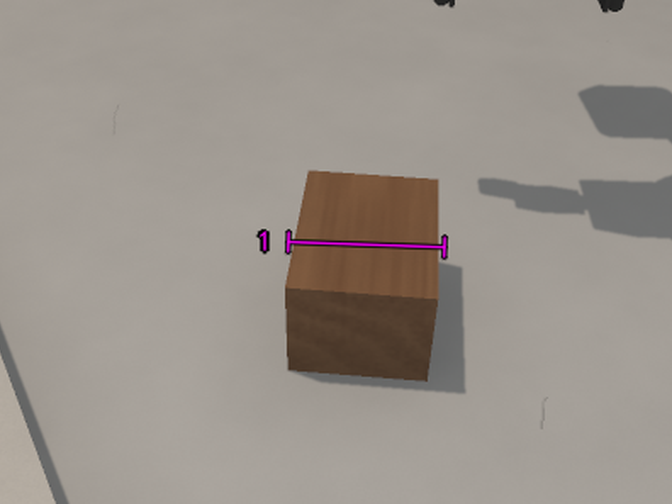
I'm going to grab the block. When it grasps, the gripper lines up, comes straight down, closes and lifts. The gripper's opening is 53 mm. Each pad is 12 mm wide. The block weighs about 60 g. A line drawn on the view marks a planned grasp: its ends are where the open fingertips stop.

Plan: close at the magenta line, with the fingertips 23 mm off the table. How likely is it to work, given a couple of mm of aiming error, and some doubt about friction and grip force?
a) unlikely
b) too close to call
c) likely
c
